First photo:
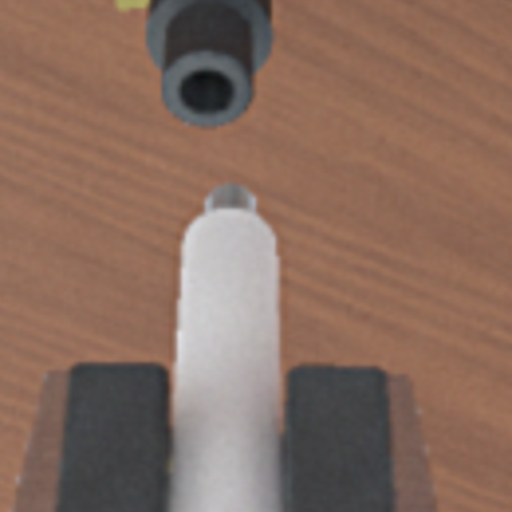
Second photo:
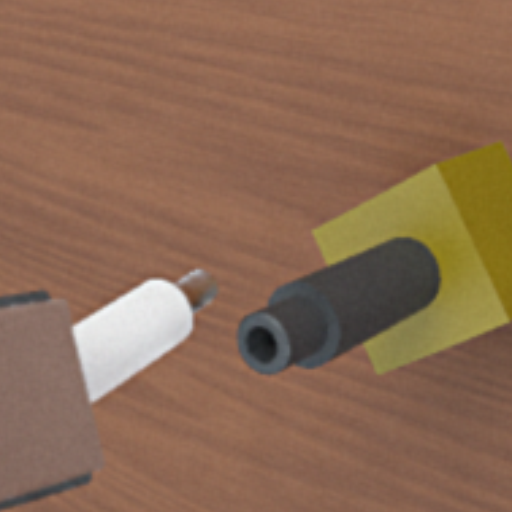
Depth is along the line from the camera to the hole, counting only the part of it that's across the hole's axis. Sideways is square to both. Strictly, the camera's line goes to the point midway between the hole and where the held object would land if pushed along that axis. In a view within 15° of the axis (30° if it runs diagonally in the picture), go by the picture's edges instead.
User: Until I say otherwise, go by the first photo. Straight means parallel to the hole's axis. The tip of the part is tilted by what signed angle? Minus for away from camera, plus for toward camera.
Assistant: -10°
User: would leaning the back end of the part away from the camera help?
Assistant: yes
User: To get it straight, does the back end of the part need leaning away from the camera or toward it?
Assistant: Away from the camera
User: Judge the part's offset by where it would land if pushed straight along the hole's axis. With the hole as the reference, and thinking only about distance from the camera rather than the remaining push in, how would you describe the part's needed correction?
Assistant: Closer to the camera
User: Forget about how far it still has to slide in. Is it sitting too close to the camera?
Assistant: No
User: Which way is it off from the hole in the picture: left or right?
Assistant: Right
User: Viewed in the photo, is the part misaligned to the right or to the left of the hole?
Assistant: Right
